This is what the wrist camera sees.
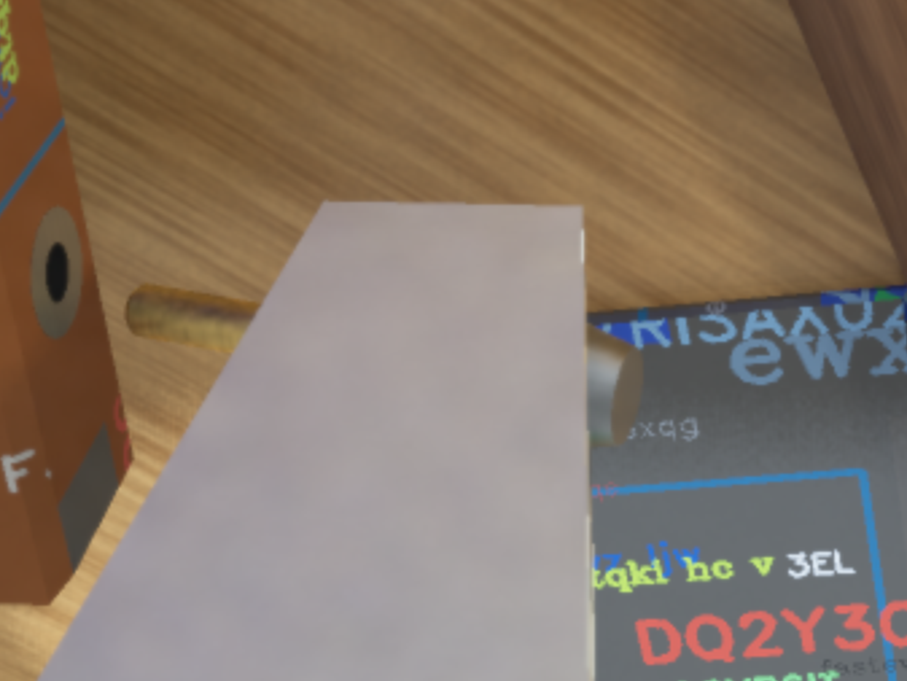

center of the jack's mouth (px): (56, 272)
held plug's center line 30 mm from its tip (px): (516, 376)
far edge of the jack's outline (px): (68, 273)
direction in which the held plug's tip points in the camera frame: [-0.97, -0.16, 0.20]
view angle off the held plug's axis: 61 degrees
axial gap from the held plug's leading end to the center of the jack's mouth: 3 mm
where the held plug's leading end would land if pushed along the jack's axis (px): (94, 307)
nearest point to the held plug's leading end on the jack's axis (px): (99, 273)
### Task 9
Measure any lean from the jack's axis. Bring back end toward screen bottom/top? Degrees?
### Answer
Toward screen top, 8°
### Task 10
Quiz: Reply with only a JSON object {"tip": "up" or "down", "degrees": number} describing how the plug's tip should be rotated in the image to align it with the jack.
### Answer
{"tip": "down", "degrees": 8}
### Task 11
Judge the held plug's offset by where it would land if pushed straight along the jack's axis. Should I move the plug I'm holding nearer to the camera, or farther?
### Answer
I should move it nearer.
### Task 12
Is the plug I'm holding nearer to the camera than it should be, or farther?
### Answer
It's farther than it should be.
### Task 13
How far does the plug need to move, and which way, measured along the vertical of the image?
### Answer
2 mm toward the top
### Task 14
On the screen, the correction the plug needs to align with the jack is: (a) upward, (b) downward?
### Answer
(a) upward
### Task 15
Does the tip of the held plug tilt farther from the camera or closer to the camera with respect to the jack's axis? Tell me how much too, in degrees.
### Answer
farther, 10 degrees
